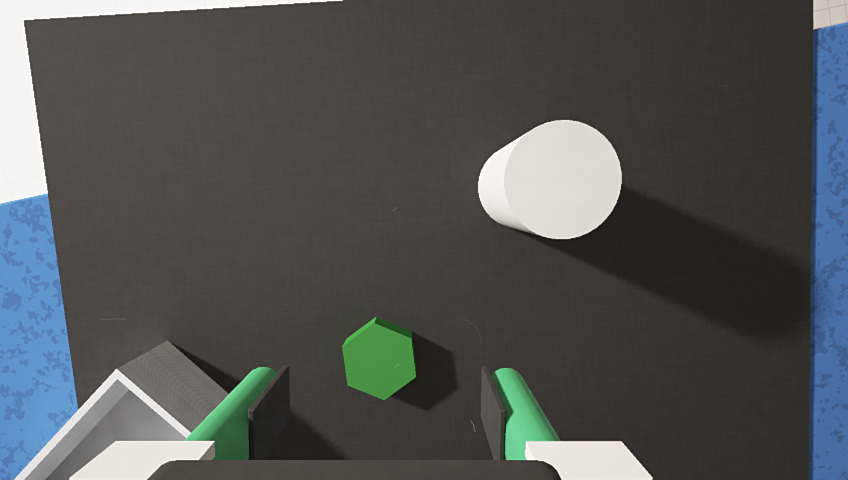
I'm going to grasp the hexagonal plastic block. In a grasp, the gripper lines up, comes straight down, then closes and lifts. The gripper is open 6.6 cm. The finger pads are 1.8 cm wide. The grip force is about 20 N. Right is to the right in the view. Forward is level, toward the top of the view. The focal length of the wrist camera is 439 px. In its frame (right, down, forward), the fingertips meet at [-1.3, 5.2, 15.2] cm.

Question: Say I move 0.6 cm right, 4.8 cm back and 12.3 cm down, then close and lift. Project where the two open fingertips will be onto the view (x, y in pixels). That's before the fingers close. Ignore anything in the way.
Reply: [357, 380] and [461, 380]

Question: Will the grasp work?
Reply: No
